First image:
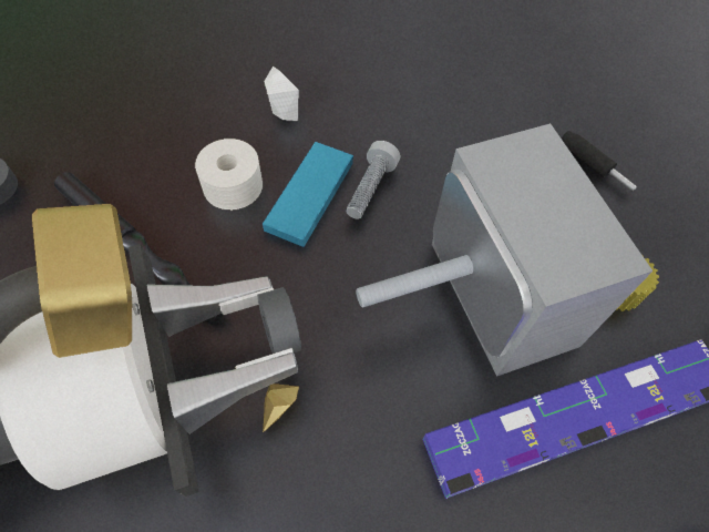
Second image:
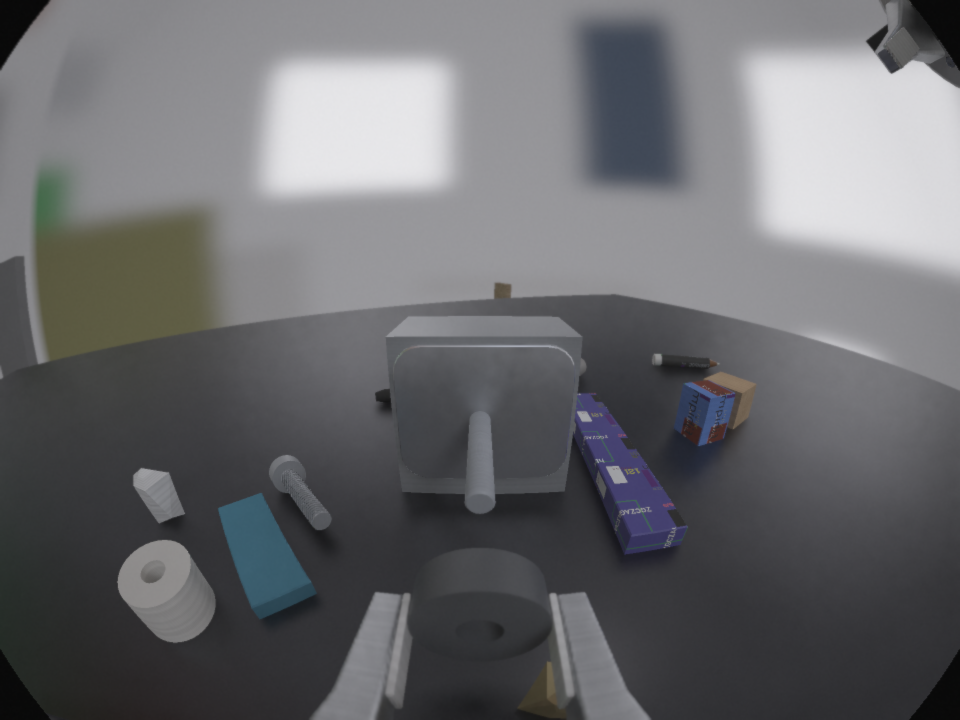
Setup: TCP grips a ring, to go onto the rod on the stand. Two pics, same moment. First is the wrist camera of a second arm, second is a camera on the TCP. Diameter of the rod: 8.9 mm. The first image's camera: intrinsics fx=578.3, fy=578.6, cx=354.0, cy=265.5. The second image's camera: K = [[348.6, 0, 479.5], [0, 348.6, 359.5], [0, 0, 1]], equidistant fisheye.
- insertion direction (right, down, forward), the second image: [0.00, -0.29, 0.96]
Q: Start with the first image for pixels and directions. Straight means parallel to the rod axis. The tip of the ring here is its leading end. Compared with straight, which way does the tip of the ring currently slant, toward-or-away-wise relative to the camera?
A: Away from the camera
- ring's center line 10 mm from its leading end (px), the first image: [269, 325]
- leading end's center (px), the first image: [291, 318]
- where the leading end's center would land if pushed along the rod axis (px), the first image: [359, 298]
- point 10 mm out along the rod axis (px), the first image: [337, 304]
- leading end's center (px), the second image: [480, 590]
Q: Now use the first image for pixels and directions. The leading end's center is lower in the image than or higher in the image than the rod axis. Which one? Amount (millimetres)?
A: higher, 0.1 mm
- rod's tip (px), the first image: [359, 298]
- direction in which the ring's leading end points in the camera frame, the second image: [0.00, -0.24, 0.97]
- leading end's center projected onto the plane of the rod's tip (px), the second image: [480, 503]
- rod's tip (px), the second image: [480, 504]
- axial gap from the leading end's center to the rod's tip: 31.2 mm
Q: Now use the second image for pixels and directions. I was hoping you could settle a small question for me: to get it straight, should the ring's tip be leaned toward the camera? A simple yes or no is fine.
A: Yes
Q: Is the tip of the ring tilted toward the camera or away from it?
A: away
